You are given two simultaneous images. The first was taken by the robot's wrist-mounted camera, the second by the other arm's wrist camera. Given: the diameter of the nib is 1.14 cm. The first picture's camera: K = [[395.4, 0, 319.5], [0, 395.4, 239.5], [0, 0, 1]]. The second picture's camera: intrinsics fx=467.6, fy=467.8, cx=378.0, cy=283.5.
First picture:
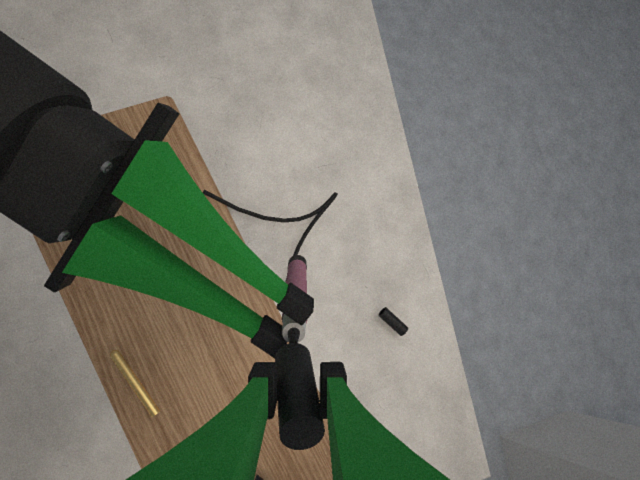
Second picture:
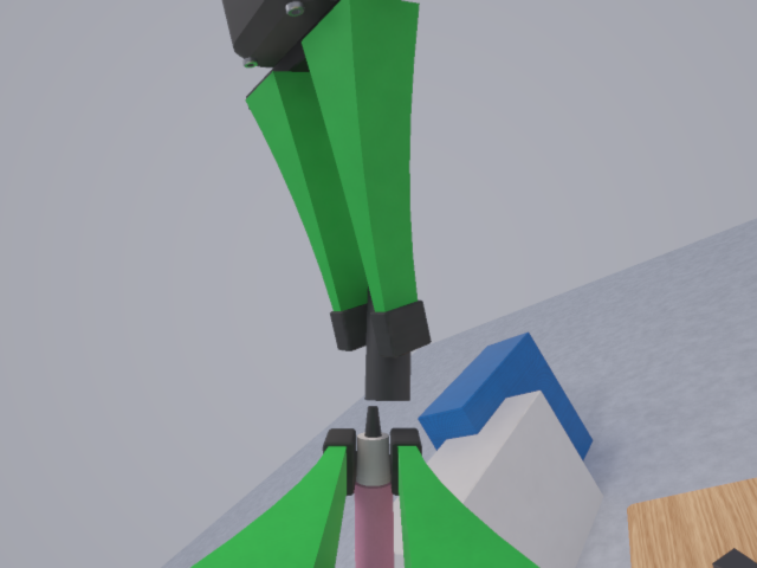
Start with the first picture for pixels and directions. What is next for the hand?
Tilt the gripped pen cap's rear end 6.5° left and 6.6° closer to the camera, pivoting on its leading end. Shift the gripped pen cap 5.8 mm closer to the camera. Then guide it straight on.
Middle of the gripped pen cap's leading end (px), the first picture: (292, 357)
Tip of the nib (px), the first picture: (293, 343)
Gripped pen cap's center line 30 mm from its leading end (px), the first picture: (299, 410)
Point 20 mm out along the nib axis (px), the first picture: (291, 370)
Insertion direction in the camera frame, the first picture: [-0.04, -0.25, 0.97]
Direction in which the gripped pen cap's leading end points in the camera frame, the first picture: [-0.14, -0.36, 0.92]
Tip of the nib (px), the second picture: (372, 406)
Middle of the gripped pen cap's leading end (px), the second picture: (387, 400)
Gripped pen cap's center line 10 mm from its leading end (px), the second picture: (388, 370)
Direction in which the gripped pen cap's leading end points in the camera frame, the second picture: [-0.02, 0.98, -0.22]
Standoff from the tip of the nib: 1.3 mm
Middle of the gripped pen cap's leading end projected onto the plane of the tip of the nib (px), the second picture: (387, 404)
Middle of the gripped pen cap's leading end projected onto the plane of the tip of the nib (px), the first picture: (292, 355)
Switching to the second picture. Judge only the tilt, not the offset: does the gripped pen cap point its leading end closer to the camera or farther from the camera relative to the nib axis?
Closer
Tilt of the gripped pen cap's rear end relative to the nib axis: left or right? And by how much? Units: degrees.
Right, 2.0°
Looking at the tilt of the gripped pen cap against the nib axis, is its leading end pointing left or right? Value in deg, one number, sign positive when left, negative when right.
2.0
